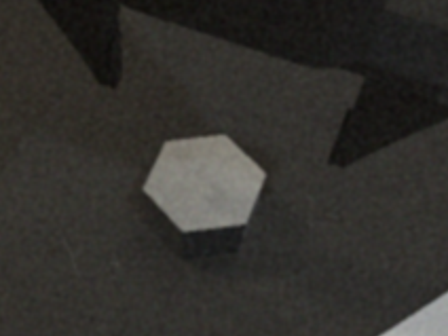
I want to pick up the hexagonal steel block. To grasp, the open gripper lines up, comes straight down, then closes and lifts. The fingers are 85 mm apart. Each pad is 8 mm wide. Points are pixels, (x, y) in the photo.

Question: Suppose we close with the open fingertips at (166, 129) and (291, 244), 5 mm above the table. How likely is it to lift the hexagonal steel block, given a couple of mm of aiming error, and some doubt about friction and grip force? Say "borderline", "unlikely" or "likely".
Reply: borderline
